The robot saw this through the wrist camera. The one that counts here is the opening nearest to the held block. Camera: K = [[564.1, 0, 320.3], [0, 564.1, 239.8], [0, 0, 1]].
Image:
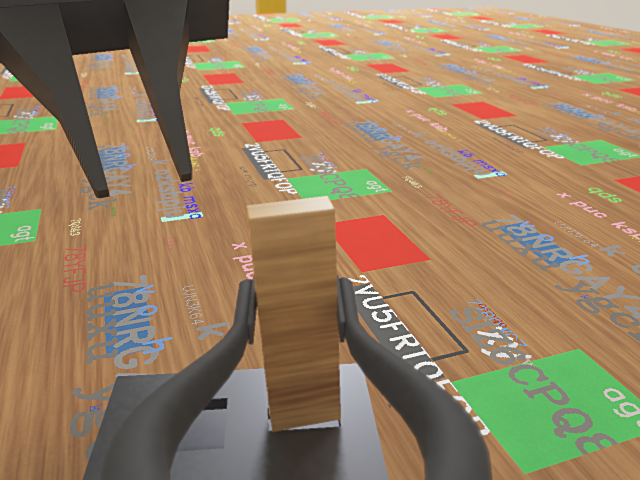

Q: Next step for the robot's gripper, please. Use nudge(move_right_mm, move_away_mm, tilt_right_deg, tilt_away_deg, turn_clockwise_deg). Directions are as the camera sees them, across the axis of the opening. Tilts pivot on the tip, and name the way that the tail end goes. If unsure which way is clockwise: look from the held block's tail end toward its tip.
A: nudge(-0.3, 0.3, 3, 0, 6)

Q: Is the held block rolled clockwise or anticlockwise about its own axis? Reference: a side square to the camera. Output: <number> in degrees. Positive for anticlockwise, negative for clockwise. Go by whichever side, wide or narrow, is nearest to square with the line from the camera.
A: +7

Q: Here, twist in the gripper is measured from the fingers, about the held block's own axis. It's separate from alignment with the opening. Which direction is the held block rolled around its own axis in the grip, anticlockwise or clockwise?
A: Anticlockwise

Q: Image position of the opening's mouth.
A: x=303, y=417

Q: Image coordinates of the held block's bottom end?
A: x=304, y=416

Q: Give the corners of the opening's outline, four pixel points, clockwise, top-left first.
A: x=267, y=408, x=337, y=404, x=341, y=426, x=267, y=430

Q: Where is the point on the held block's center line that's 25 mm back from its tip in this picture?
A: x=299, y=338

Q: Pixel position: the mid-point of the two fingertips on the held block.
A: x=295, y=284

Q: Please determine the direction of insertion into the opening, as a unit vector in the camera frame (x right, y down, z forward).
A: [-0.01, 0.88, 0.47]

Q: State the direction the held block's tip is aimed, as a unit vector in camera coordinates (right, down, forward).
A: [0.04, 0.88, 0.48]

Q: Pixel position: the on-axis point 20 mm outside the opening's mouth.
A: x=303, y=356

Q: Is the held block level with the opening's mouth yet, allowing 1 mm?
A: Yes

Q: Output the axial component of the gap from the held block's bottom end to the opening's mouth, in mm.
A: 0.6

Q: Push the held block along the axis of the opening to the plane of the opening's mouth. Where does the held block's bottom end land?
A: x=304, y=418

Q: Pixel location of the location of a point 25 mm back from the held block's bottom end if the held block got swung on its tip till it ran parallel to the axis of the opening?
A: x=304, y=338

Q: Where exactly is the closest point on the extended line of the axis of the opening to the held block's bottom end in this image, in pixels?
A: x=303, y=415
